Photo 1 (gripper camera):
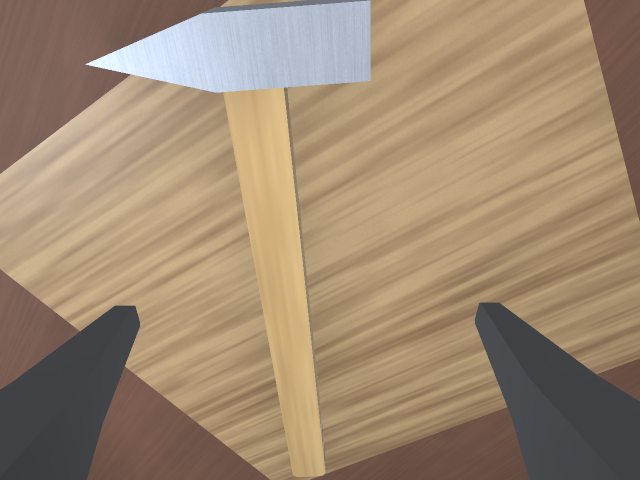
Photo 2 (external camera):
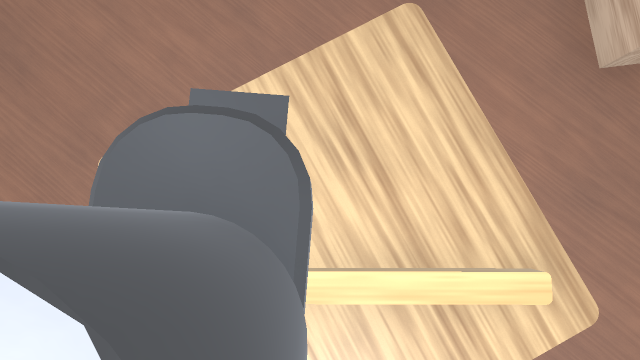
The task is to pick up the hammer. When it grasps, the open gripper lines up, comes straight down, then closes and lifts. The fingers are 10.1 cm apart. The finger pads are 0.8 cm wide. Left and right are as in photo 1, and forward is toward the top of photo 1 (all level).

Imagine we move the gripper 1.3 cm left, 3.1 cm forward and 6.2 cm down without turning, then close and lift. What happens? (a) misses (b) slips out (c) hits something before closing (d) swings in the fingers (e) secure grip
e

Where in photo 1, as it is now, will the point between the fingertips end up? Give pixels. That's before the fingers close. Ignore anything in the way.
(273, 141)

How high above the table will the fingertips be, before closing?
0.7 cm

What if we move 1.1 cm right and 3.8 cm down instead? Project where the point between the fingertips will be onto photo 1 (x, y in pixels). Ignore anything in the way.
(338, 243)

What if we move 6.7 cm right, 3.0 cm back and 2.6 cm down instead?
(482, 322)

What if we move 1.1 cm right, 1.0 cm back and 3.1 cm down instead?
(339, 276)

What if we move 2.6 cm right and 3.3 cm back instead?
(387, 384)

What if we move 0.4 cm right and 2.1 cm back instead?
(322, 361)

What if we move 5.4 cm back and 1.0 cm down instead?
(310, 400)

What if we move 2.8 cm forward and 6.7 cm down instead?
(307, 142)
